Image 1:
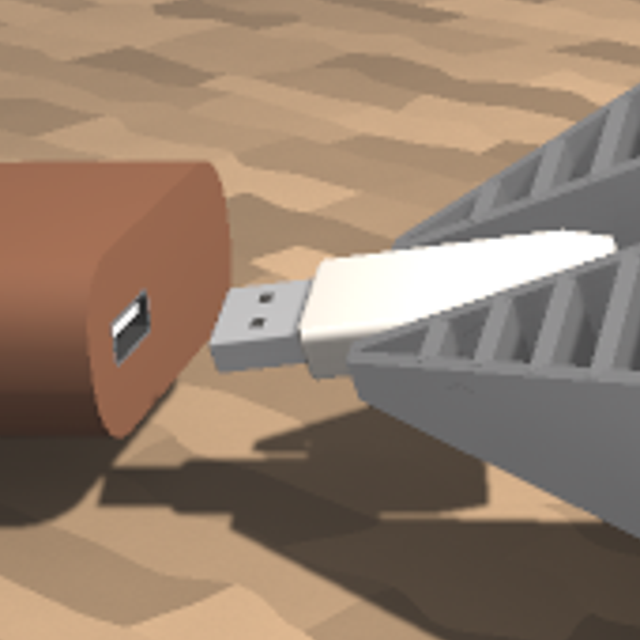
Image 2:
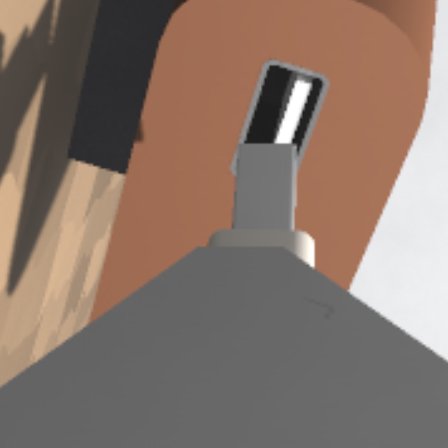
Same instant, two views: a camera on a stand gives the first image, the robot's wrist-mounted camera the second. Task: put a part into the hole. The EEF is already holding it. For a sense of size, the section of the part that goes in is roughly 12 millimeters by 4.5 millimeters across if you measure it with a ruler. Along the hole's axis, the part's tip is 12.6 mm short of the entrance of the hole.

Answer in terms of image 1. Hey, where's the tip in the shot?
(223, 330)

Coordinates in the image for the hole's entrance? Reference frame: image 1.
(131, 327)

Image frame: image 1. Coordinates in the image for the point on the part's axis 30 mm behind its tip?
(458, 302)

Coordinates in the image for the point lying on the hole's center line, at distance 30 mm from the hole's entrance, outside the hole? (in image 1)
(365, 328)

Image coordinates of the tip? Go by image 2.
(267, 199)

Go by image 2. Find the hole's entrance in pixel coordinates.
(278, 127)

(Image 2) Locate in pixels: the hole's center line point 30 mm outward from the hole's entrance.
(221, 369)

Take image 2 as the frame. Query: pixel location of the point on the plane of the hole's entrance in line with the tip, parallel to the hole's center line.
(287, 110)

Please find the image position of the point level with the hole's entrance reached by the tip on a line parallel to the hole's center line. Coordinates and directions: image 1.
(125, 330)

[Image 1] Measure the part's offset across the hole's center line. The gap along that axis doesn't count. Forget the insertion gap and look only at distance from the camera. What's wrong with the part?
Too close to the camera.

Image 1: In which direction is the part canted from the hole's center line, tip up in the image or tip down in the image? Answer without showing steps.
down

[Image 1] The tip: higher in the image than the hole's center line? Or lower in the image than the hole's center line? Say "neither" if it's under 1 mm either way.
neither

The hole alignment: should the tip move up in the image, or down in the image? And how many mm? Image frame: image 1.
up, 0.4 mm

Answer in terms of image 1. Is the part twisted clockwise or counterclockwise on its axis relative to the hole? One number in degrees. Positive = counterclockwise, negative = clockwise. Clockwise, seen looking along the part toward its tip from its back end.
15

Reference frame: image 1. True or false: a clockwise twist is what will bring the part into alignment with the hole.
True

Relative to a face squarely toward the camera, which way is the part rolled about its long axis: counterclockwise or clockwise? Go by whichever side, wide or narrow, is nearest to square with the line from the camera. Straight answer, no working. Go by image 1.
counterclockwise
